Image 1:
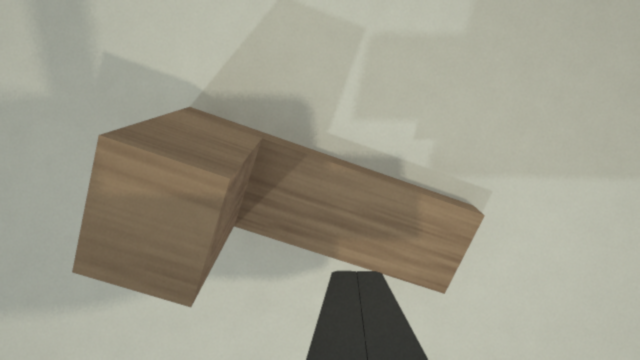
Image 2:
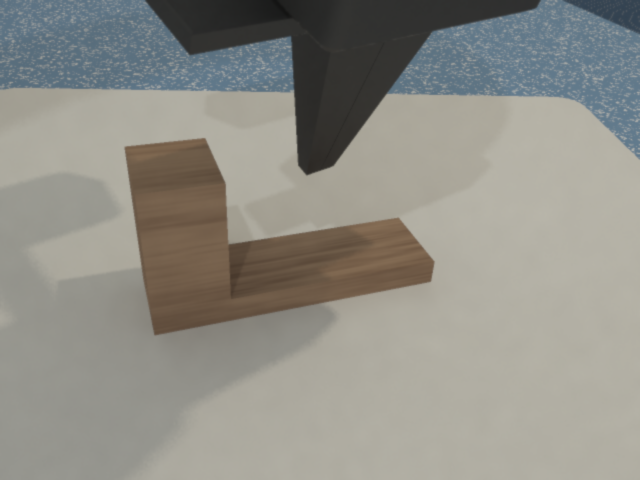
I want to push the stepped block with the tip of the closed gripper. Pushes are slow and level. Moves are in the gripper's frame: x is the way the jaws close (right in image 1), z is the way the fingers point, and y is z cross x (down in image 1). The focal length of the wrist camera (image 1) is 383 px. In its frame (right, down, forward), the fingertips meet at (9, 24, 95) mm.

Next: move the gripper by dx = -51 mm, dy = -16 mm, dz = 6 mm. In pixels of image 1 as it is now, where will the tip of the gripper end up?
(140, 208)

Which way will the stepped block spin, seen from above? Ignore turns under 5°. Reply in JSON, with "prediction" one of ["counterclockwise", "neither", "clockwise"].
{"prediction": "neither"}

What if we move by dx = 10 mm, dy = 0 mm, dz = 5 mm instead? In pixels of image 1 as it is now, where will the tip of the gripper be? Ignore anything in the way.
(391, 261)

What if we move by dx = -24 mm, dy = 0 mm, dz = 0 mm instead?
(258, 275)
